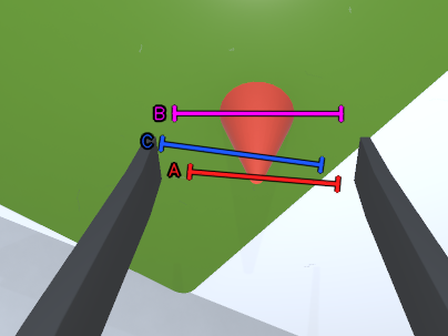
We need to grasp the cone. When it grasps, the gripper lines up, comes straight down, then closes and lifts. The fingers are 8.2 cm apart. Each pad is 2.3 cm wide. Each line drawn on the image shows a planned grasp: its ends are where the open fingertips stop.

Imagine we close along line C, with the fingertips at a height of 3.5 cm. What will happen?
It's held firmly, and lifts cleanly.
